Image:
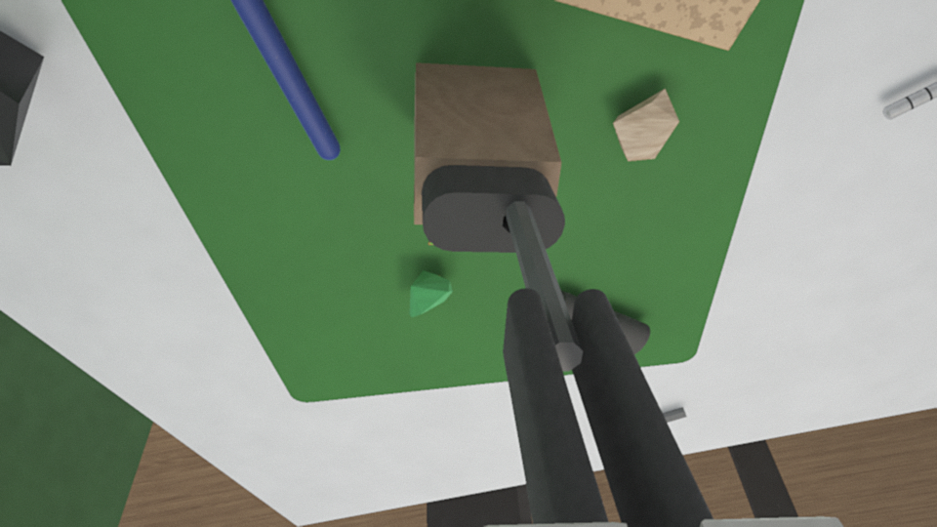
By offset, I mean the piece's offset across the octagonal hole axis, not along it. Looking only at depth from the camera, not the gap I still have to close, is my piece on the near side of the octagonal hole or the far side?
It's on the near side.
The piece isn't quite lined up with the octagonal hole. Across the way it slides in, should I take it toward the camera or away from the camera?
away
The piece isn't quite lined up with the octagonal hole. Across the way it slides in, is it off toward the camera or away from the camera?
toward
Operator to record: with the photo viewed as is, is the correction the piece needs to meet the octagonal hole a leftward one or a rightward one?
Leftward
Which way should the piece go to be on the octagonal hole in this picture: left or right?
left
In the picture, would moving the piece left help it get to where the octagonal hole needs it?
Yes
